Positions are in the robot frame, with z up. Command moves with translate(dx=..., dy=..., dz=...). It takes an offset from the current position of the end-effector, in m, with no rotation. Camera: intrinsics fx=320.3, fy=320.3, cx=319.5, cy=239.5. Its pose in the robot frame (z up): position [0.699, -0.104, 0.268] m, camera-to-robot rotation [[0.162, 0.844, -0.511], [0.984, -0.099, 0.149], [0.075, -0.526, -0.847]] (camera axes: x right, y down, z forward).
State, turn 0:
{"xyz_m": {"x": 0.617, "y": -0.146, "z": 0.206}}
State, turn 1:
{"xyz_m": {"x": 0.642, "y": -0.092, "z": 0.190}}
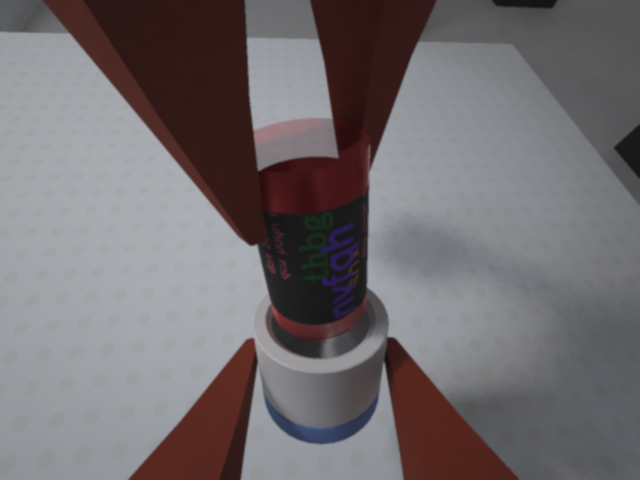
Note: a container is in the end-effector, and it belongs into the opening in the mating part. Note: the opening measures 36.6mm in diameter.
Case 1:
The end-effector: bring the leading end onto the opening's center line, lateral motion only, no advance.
translate(dx=0.003, dy=0.000, dz=0.001)
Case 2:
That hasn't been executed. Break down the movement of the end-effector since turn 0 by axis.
{"x": 0.025, "y": 0.054, "z": -0.016}
